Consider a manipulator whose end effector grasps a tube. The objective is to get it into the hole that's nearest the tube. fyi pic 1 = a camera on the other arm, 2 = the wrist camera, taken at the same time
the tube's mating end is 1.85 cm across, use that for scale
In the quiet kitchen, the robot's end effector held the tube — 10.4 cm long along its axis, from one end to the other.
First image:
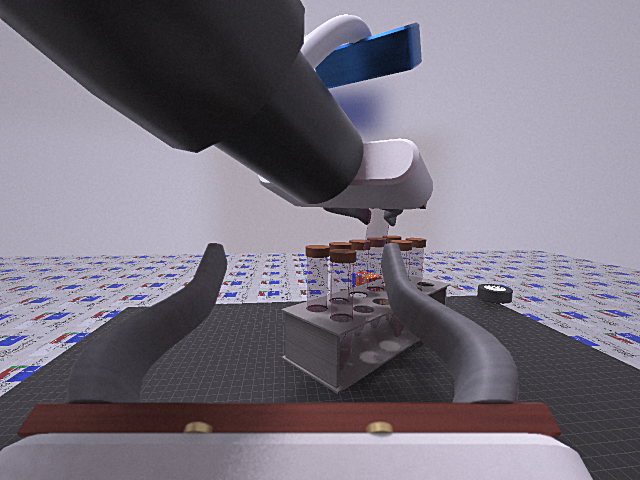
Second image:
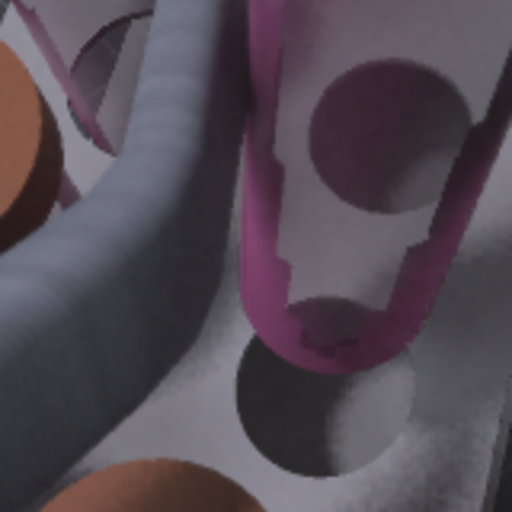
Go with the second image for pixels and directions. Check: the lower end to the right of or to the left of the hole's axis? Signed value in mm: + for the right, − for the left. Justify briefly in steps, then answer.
Lower end at [327, 322], hole at [324, 384]
Gap along the axis ≈ 19.6 mm
Pushed straight in, it lands at [342, 369]
Its miss has a component of 16.5 px to the right
Scale that way ≈ 8.95 px/mm
Offset = 16.5 / 8.95 = 1.8 mm
Final answer: 1.8
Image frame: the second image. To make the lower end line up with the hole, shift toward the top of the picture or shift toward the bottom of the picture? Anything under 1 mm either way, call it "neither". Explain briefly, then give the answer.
Lower end at [327, 322], hole at [324, 384]
Gap along the axis ≈ 19.6 mm
Pushed straight in, it lands at [342, 369]
Its miss has a component of 15.3 px toward the top of the picture
Scale that way ≈ 9.04 px/mm
Offset = 15.3 / 9.04 = 1.7 mm
Final answer: down
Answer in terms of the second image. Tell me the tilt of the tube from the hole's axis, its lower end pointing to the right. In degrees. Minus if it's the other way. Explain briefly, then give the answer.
Lower end at [327, 322]
50 mm back along its center line: [369, 139]
If it were straight, that would be at [271, 141]
The difference has a component of 97.4 px to the right
At about 13.49 px/mm, that's 97.4 / 13.49 = 7.2 mm
Its top leans asin(7.2 / 50) = 8° that way, so its lower end points to the left
Final answer: -8
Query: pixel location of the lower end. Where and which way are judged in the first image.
[367, 288]
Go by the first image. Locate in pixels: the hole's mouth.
[363, 309]
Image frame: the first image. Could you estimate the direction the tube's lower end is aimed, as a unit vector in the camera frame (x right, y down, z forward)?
[-0.14, 0.97, 0.20]
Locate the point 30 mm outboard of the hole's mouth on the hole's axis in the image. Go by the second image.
[298, 310]
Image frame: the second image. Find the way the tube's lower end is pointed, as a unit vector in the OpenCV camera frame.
[-0.14, 0.48, 0.87]
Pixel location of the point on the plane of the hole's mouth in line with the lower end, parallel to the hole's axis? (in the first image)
[366, 308]
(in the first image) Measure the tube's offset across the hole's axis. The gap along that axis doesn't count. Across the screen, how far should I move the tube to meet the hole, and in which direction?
2.4 mm to the left
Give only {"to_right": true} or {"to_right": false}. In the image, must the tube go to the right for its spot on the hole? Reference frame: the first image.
{"to_right": false}
